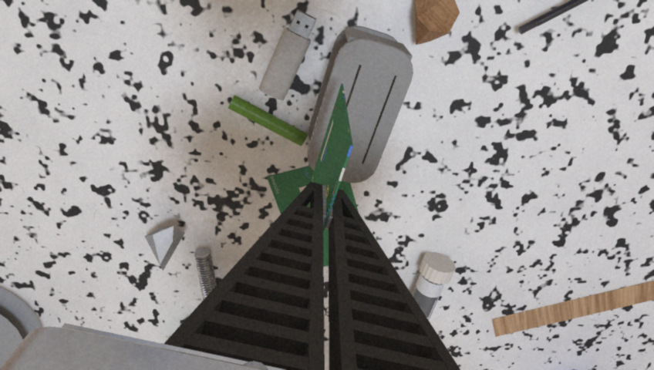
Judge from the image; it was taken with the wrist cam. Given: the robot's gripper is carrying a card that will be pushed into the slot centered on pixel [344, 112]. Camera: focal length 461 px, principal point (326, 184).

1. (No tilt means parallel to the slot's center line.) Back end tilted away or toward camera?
toward

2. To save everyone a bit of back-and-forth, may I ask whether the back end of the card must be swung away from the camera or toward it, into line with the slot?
Away

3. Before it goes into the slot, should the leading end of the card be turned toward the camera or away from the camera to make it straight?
toward

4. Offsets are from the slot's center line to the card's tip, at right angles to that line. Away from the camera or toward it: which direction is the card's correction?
Toward the camera.

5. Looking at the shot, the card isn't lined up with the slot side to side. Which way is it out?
Left

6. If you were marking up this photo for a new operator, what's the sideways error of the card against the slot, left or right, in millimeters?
Left, 10.7 mm

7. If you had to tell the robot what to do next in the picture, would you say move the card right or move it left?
I'd say move it right.
